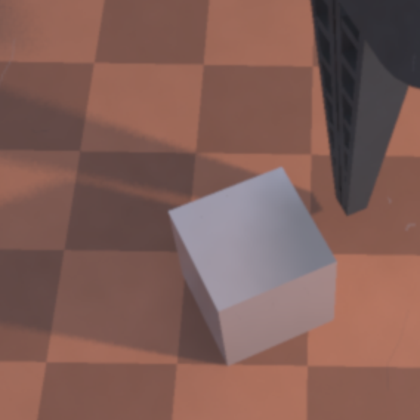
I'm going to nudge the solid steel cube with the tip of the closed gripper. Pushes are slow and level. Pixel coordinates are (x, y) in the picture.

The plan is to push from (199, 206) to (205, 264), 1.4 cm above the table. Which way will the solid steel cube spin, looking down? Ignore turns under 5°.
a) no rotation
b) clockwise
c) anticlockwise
c
